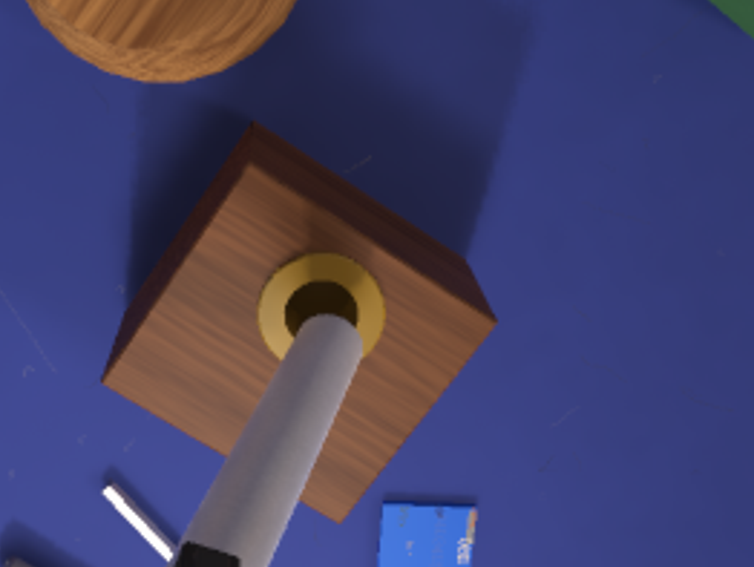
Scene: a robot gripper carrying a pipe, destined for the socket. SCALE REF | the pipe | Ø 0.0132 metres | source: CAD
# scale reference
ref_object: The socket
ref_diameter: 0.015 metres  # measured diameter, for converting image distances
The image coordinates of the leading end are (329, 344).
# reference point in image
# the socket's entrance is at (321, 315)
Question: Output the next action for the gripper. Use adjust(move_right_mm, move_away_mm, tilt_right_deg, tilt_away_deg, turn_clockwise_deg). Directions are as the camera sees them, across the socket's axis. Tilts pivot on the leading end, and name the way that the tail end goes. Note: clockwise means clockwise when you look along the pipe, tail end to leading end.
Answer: adjust(-1.0, -2.4, 17, -6, 0)
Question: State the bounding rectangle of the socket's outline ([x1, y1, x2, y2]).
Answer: [284, 280, 358, 349]
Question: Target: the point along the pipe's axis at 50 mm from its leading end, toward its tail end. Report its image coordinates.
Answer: (253, 497)
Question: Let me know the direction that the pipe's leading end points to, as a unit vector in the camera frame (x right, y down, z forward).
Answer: [0.28, -0.43, 0.86]
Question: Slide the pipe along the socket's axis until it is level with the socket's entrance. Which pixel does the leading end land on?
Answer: (327, 325)
